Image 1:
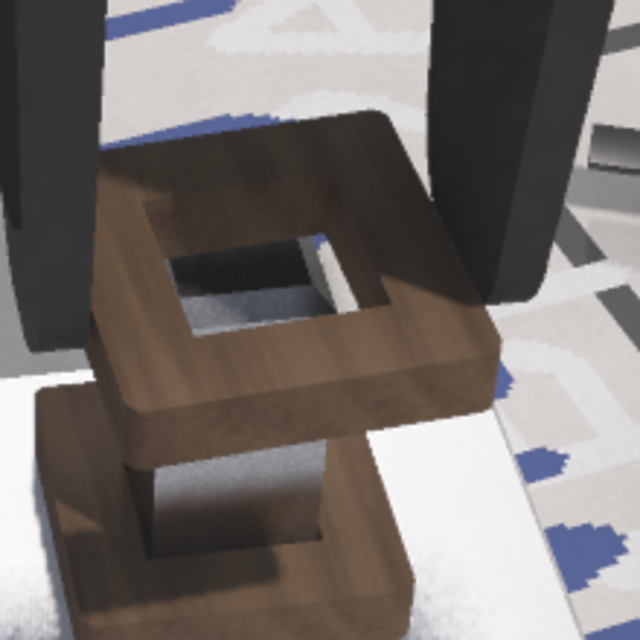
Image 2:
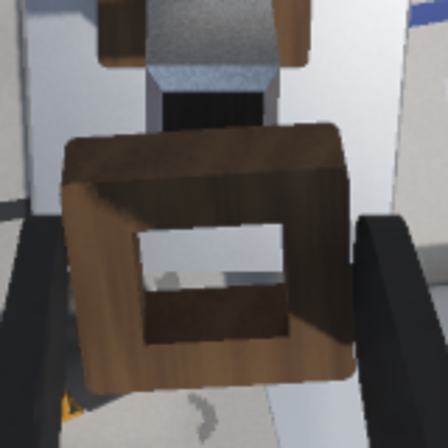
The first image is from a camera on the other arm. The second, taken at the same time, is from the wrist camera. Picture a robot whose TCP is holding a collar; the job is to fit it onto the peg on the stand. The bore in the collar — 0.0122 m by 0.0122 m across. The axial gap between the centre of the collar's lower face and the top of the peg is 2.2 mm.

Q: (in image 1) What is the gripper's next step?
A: Twist the collar 4 degrees clockwise, as seen from its rear end. Shift the collar 2.0 mm left and 8.4 mm farther from the camera. Then push it straight on.

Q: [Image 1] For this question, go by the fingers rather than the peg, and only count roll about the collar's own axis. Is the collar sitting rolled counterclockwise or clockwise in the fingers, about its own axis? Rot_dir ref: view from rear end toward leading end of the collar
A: counterclockwise

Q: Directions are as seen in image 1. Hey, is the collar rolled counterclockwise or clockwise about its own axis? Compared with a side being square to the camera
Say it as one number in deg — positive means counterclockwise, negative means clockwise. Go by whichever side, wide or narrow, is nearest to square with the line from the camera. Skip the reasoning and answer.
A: +20
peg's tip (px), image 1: x=232, y=246
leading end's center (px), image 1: x=259, y=313
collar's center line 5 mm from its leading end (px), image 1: x=264, y=253
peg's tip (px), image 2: x=212, y=132
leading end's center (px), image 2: x=210, y=233
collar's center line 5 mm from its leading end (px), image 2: x=212, y=284
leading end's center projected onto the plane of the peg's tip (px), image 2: x=209, y=213
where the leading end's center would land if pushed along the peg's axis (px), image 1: x=257, y=339

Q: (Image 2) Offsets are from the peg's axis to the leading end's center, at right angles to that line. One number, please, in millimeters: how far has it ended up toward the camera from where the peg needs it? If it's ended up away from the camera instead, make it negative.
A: -8.6 mm

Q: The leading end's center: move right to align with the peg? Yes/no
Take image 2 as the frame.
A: yes

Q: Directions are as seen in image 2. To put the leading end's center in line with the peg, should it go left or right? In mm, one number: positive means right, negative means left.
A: +0.7

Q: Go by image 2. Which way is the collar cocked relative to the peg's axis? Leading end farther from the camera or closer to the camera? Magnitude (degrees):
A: 1 degree closer
